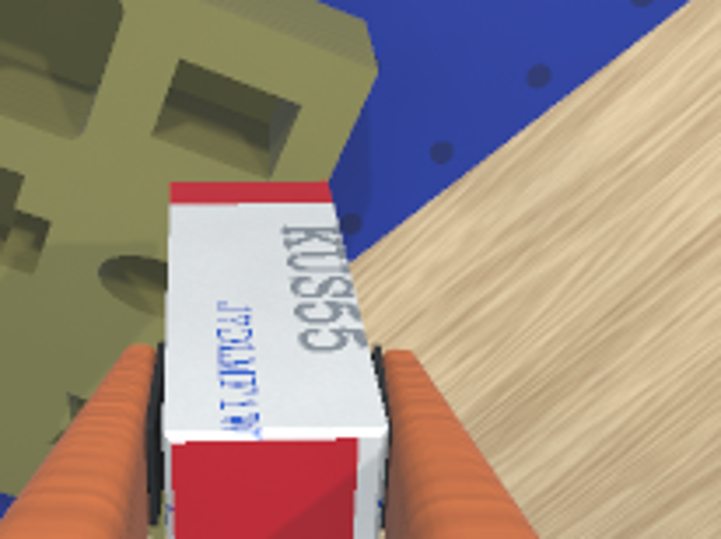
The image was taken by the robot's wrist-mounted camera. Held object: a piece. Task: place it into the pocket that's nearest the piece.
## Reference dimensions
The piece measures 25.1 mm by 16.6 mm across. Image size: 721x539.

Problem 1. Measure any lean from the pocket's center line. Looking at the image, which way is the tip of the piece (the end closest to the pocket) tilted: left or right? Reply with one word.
left
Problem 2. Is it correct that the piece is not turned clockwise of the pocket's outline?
Yes
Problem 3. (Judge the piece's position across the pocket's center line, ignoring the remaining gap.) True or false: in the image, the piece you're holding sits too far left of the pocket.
False
